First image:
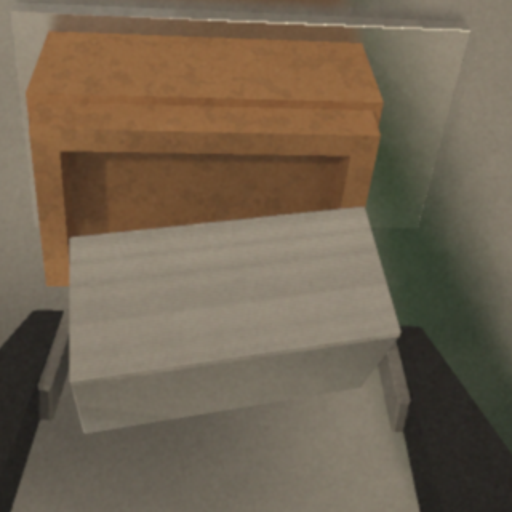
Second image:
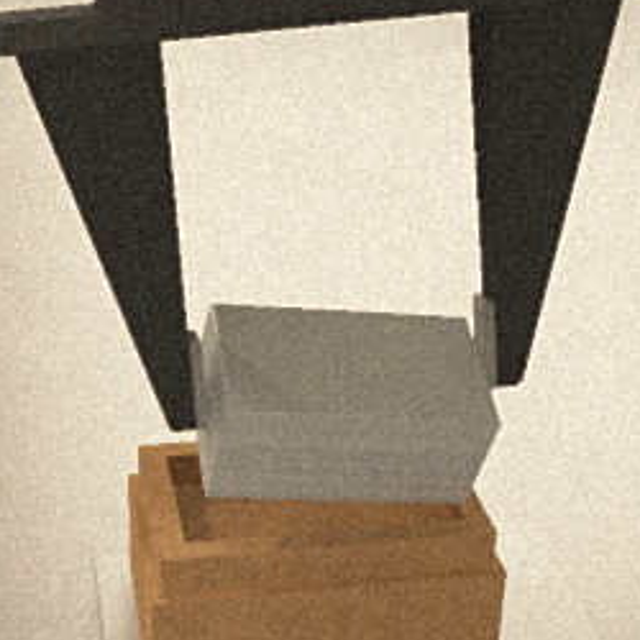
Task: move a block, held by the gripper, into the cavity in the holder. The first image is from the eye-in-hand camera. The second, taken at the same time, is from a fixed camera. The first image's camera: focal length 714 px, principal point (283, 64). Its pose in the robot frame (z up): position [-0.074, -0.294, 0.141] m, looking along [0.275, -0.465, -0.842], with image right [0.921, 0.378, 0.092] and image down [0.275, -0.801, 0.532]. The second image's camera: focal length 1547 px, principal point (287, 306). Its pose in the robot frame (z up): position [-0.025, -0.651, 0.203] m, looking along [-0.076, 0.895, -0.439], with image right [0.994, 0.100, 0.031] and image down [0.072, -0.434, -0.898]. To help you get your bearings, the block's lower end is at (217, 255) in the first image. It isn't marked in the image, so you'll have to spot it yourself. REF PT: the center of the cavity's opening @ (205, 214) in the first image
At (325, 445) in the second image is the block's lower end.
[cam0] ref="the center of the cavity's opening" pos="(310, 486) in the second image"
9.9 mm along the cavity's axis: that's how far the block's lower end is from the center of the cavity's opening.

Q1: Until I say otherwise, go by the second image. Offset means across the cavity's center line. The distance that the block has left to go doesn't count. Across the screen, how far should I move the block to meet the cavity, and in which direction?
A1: 2.5 mm to the left

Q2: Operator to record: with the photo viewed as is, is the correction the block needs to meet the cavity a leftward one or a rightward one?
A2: Leftward

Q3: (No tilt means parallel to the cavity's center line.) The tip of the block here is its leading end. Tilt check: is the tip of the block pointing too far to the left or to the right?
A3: left

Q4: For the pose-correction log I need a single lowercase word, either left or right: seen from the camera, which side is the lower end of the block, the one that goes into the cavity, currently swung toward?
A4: left

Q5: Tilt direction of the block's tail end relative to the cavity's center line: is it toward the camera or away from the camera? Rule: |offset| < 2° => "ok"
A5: Toward

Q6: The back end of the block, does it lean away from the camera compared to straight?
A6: No

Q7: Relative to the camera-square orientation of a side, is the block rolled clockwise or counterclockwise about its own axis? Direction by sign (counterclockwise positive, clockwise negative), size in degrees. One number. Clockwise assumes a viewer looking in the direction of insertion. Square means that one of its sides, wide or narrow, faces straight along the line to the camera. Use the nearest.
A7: +24

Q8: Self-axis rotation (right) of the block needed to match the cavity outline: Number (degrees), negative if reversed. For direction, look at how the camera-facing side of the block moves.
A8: 0

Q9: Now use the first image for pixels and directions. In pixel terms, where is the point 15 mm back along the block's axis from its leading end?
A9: (228, 335)

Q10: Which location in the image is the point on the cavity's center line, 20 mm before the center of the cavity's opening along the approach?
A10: (205, 295)

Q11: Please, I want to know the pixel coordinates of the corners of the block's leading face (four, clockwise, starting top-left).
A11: (72, 237), (361, 206), (332, 270), (83, 301)

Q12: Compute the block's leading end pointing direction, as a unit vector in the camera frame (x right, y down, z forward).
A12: [-0.19, -0.76, 0.62]

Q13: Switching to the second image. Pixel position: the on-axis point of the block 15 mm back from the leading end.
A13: (343, 393)

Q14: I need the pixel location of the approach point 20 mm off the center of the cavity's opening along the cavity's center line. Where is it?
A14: (314, 399)

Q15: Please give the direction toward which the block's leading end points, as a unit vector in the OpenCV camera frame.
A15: [-0.22, 0.72, 0.66]

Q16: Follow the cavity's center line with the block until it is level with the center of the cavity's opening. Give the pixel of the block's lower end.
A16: (323, 488)

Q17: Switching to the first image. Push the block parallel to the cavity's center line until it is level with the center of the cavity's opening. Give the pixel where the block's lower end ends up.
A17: (217, 218)

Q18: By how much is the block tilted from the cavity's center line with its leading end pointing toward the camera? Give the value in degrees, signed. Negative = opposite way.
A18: +18

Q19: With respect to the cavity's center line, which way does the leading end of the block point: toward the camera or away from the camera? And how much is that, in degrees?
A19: Toward, 18°
